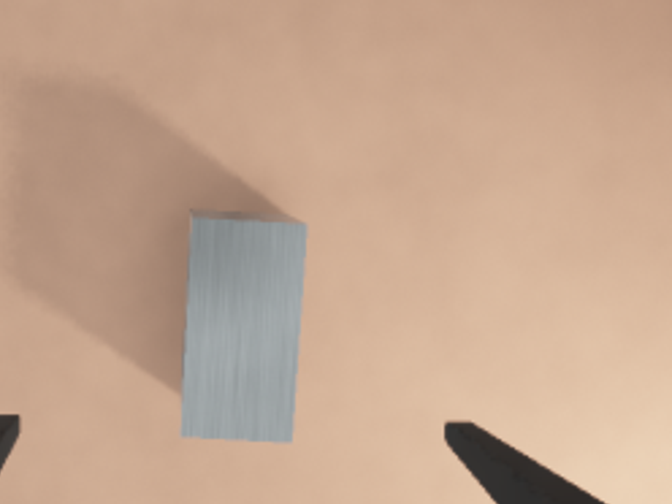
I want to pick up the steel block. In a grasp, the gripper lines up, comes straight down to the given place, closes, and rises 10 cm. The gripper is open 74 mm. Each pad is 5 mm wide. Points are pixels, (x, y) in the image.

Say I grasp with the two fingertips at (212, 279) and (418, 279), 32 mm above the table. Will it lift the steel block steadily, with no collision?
No.
